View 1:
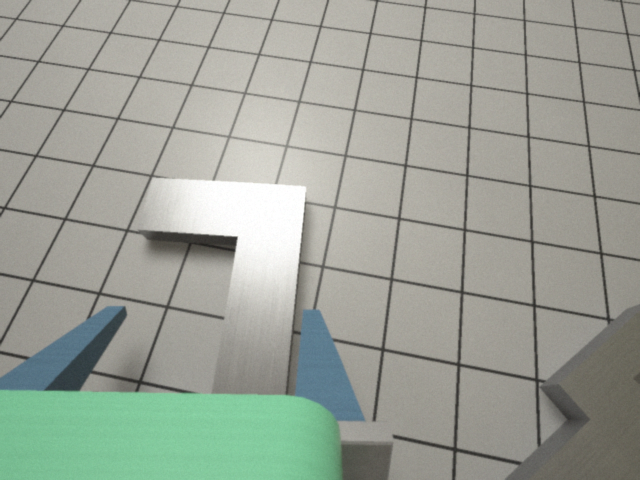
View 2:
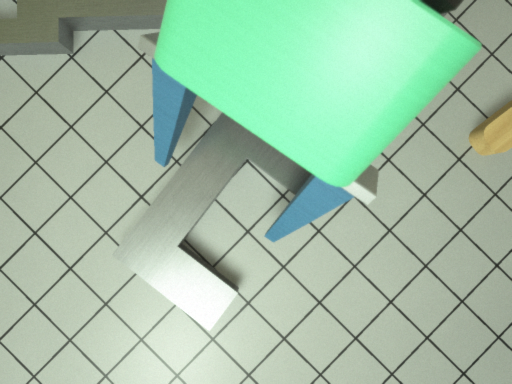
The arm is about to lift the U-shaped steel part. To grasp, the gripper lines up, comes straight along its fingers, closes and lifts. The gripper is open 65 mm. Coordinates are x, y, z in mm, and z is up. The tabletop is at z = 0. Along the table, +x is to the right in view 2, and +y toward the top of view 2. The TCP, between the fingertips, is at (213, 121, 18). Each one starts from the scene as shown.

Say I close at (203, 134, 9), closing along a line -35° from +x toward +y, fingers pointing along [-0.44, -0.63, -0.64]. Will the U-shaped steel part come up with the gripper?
Yes.

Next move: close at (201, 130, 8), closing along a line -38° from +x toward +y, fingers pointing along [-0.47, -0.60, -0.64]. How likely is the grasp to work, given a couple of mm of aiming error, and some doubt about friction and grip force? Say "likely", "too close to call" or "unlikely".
likely

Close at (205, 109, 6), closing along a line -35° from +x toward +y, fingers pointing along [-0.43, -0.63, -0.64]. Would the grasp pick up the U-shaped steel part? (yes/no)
yes

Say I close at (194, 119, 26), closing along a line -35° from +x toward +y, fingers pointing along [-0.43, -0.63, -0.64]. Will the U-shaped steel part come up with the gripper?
No.

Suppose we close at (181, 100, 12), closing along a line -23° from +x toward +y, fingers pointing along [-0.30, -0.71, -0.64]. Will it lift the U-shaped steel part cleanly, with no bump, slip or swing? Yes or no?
No

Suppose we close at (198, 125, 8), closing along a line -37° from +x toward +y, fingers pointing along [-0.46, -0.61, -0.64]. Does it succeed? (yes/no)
yes

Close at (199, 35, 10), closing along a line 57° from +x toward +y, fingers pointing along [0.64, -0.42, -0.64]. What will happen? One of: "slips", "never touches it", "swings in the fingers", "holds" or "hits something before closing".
hits something before closing

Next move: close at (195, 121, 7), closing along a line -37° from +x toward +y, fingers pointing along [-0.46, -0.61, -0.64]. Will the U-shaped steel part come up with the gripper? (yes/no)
yes
